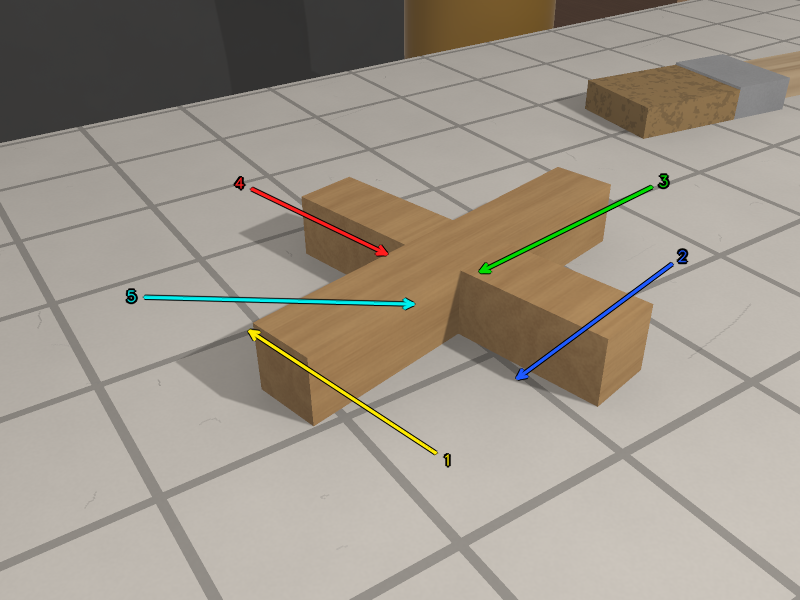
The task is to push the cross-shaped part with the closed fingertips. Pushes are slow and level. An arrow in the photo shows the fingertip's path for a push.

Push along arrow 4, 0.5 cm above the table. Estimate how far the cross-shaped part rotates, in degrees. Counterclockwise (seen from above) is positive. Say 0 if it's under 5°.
0
